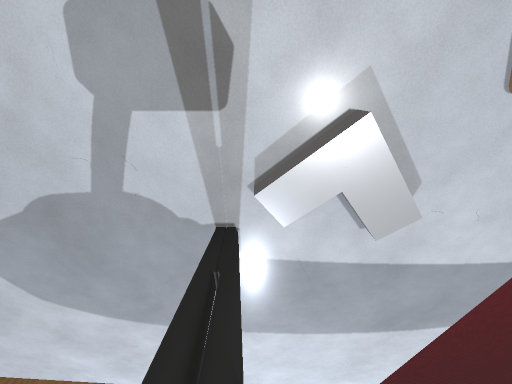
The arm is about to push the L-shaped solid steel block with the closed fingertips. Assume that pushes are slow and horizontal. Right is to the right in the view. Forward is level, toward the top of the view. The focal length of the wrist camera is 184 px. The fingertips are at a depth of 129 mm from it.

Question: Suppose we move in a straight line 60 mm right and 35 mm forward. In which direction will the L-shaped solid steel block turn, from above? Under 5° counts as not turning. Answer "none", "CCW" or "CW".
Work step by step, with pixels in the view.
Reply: The push goes from (227, 236) to (321, 192).
In the view, it goes mostly right.
The center of mass is at (342, 184).
The push's line passes through the center of mass.
Pushing right, through the center of mass, slides it with almost no turn.
Answer: none
